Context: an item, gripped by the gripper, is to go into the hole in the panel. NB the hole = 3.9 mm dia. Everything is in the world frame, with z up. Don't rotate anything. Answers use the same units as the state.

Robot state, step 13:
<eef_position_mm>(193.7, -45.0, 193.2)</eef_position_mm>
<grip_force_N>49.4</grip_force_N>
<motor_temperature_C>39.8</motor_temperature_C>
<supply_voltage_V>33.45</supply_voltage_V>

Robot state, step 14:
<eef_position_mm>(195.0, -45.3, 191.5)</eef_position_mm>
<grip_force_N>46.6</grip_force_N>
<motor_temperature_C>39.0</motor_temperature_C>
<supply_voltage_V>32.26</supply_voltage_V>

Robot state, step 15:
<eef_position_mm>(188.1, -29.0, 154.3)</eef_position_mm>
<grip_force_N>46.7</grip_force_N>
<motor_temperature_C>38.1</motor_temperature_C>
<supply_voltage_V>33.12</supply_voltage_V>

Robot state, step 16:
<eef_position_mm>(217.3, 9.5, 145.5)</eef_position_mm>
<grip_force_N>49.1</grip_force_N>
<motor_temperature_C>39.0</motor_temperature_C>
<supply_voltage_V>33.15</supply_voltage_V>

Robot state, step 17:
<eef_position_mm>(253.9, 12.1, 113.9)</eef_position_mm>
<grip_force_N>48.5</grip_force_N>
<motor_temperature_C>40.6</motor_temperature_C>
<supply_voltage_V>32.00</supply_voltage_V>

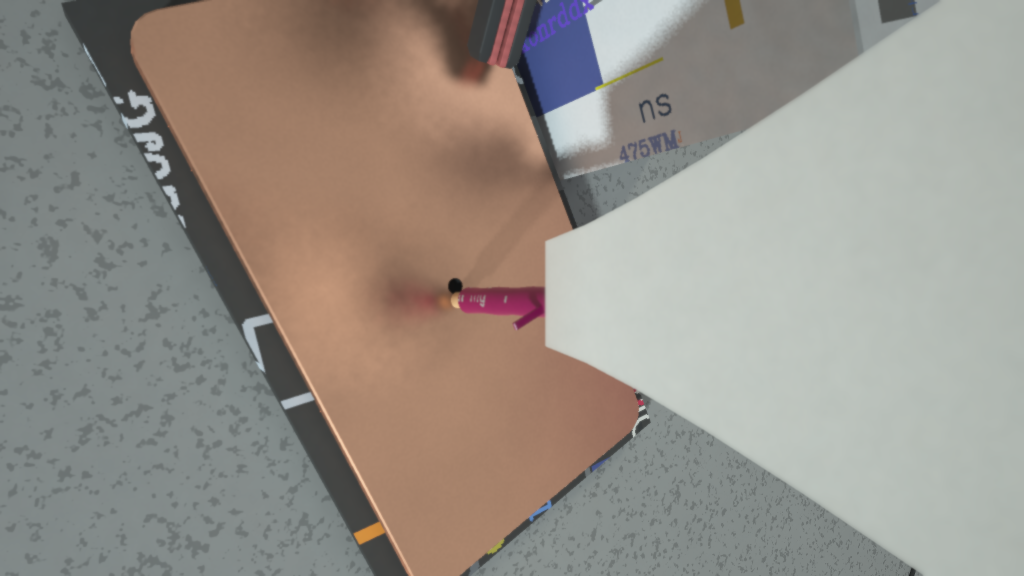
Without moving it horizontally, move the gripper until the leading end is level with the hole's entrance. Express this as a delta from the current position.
(0.0, 0.0, -0.7)
